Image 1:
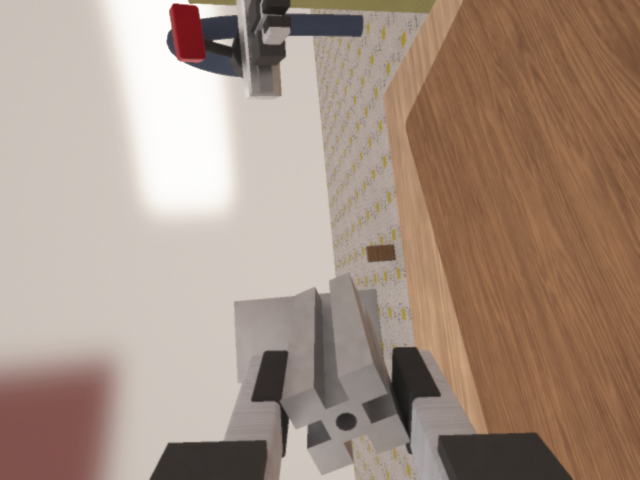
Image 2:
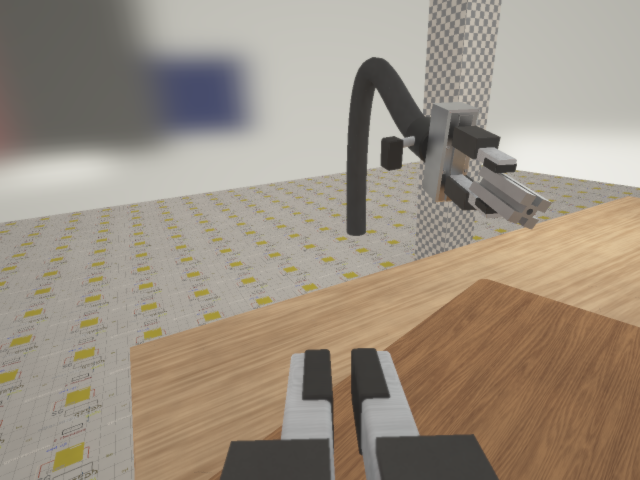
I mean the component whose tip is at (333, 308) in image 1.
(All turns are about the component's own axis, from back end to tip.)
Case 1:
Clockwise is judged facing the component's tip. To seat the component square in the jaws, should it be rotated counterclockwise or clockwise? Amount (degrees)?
counterclockwise, 23°
